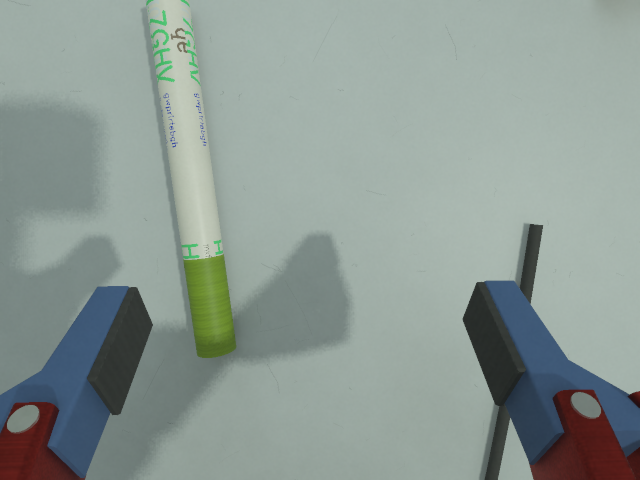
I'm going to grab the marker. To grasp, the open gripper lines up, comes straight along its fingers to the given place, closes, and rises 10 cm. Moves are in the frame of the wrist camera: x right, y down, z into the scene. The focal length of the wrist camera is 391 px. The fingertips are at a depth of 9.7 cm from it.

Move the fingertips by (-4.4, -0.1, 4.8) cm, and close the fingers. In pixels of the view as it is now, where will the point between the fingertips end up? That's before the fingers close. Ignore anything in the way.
(193, 279)

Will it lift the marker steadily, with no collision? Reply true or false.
false

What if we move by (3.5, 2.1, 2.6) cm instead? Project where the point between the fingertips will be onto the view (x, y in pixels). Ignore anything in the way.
(421, 356)

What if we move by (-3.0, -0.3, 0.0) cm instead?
(188, 292)

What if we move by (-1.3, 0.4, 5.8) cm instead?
(279, 289)

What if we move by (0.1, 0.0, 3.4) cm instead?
(316, 286)
